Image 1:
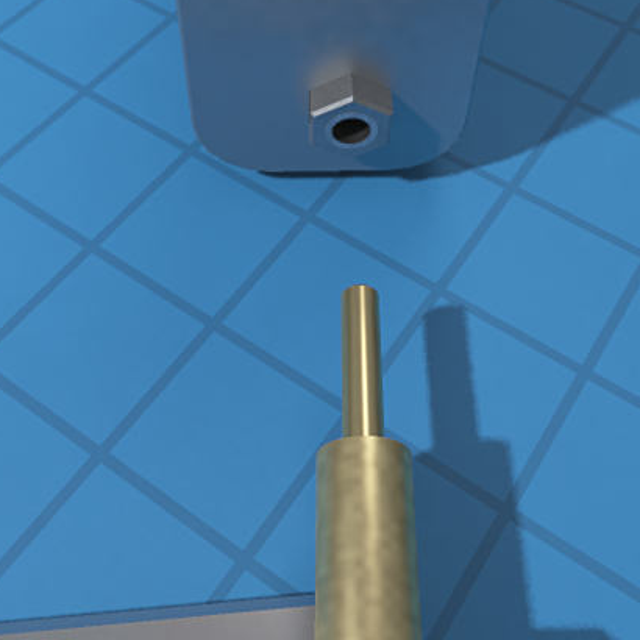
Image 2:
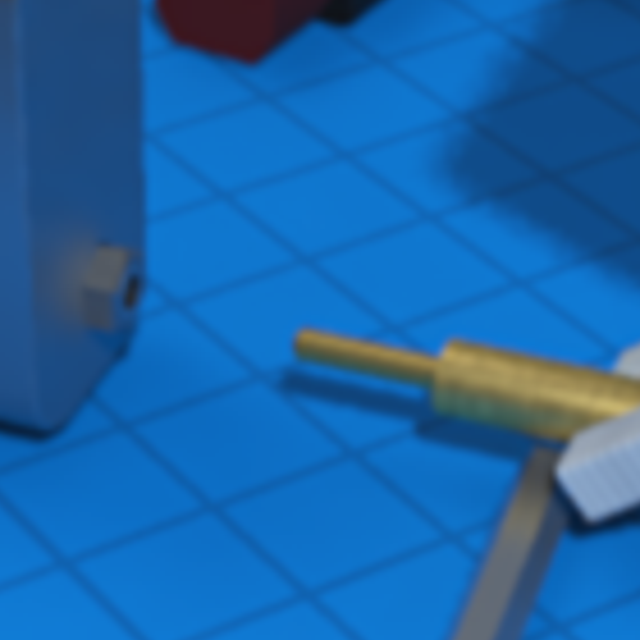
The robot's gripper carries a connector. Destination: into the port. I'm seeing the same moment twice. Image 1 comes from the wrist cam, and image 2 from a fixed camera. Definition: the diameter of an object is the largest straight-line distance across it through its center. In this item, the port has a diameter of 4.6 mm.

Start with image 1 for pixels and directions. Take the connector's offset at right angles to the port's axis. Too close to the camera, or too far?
Too far.
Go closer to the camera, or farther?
Closer.
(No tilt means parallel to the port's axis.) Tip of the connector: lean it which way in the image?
Left
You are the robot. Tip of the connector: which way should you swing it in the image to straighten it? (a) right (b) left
b
